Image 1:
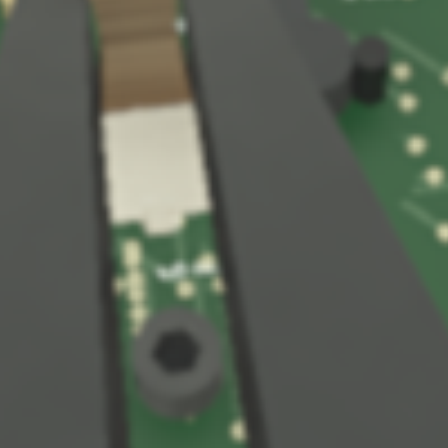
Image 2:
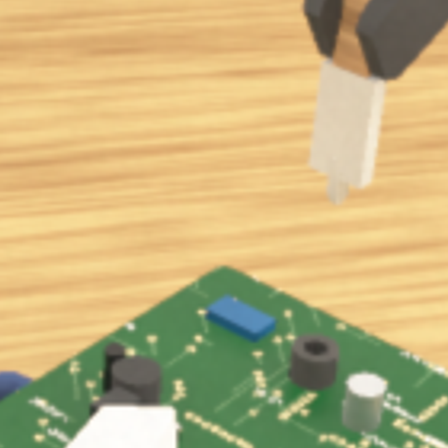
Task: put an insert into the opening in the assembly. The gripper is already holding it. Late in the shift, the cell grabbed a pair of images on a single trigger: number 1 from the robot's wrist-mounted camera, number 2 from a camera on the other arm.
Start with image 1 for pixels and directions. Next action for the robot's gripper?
It's lined up and straight, so push it straight in.
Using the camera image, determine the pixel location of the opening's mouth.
(176, 351)
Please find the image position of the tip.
(161, 222)
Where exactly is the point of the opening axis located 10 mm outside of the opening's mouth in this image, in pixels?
(171, 306)
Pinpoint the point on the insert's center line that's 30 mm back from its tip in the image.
(138, 26)
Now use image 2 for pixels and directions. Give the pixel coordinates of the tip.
(336, 201)
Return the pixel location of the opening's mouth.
(316, 347)
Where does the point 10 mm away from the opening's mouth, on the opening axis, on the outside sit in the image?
(323, 294)
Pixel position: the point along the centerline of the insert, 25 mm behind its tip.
(357, 45)
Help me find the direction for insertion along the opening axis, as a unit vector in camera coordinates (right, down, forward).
[-0.10, 0.80, 0.59]
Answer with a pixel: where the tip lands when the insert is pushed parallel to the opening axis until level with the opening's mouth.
(316, 347)
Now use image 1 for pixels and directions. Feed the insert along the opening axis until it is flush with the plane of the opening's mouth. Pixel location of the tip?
(176, 351)
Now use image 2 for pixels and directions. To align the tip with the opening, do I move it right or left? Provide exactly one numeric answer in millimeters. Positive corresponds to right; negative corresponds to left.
0
